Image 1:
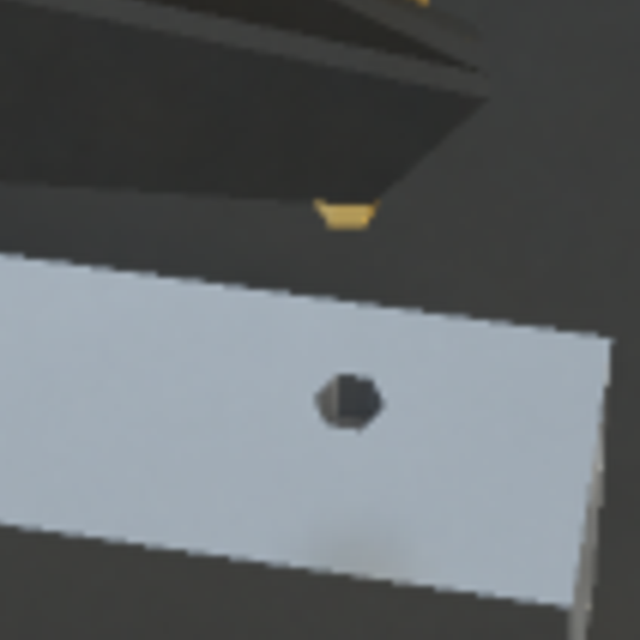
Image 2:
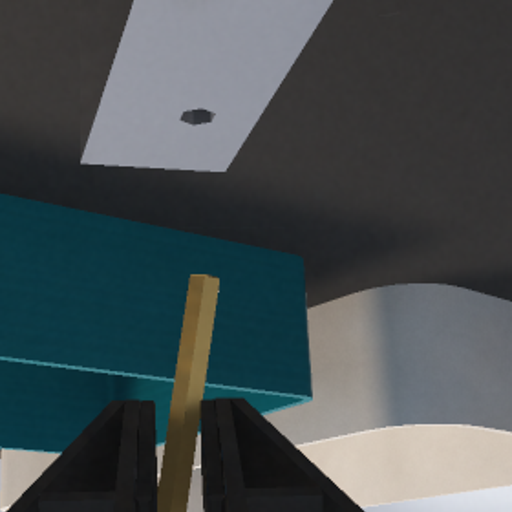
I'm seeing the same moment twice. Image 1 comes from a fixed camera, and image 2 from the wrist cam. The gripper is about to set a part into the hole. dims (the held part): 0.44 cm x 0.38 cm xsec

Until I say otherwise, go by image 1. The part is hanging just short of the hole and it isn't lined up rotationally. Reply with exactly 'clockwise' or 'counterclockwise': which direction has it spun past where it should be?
counterclockwise

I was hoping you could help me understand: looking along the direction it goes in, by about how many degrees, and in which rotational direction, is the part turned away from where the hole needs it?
13° counterclockwise

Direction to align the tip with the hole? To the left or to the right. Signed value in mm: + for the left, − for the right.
0.1

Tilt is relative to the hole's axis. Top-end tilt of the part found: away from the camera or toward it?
The top end is tilted 10° toward the camera.

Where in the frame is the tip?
[346, 202]

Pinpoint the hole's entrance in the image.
[349, 401]

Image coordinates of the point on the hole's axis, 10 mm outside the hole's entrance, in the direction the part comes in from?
[347, 318]

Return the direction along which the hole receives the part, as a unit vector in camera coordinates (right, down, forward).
[0.01, 0.68, 0.74]

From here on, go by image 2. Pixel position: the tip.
[205, 277]

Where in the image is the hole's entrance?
[197, 116]

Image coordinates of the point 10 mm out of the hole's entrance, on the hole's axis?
[200, 185]

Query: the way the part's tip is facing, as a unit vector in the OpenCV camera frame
[0.15, -0.96, 0.22]

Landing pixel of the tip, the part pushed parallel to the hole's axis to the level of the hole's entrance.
[199, 117]

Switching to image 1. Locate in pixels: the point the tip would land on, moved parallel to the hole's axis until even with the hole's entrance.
[350, 399]

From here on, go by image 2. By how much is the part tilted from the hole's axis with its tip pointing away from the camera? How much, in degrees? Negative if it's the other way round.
-6

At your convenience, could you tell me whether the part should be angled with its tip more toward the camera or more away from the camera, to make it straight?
Away
